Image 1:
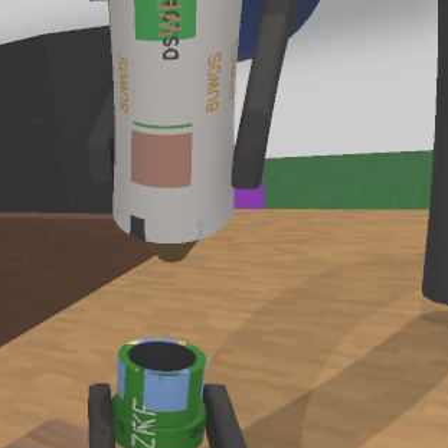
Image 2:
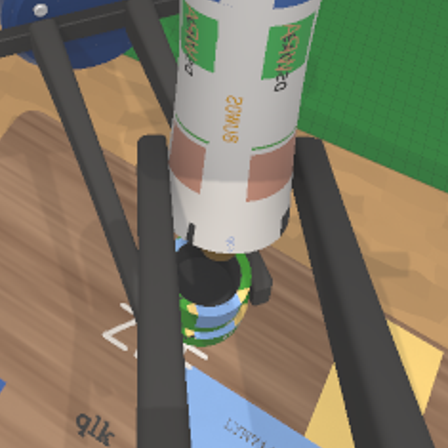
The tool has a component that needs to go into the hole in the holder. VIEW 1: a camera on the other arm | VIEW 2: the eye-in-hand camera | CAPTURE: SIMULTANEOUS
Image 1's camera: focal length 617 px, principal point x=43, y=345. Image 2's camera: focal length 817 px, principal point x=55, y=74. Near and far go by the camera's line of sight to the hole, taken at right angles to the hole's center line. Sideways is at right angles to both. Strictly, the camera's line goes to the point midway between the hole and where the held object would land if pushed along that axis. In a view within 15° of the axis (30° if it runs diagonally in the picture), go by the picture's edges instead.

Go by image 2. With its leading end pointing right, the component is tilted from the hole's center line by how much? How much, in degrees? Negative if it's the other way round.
7
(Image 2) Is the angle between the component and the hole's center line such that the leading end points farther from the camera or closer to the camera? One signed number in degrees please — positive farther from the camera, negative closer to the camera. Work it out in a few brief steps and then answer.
Leading end at x=218, y=248
50 mm back along its center line: x=240, y=66
If it were straight, that would be at x=251, y=146
The difference has a component of 83.8 px farther from the camera
At about 4.69 px/mm, that's 83.8 / 4.69 = 17.9 mm
Its back end leans asin(17.9 / 50) = 21° that way, so its leading end points closer to the camera
Final answer: -21
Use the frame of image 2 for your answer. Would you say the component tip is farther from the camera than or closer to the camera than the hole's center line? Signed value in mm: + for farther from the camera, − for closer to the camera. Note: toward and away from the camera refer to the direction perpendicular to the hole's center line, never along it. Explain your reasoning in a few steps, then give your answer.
Image 2: leading end at x=218, y=248, hole at x=206, y=272
Image 1: leading end at x=171, y=253, hole at x=161, y=355
Let g be the gap along the axis, d the offset away from image 2's camera, and s the offset to the right in image 2
s ≈ 1.1 mm
In image 2 it looks 5.8 mm out along the axis: 0.34 g + 0.94 d - 0.01 s = 5.8
In image 1 it looks 25.6 mm out along the axis: 0.9 g - 0.39 d + 0.2 s = 25.6
Solving: g = 26.7 mm, d = -3.5 mm
Final answer: -3.5
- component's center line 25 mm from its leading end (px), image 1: x=172, y=162
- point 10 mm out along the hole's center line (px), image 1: x=164, y=320
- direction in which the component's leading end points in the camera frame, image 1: [0.14, 0.68, 0.72]
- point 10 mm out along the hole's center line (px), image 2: x=210, y=258
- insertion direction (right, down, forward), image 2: [0.05, 0.54, 0.84]
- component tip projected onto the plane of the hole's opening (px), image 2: x=206, y=286
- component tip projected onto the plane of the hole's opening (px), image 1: x=164, y=349
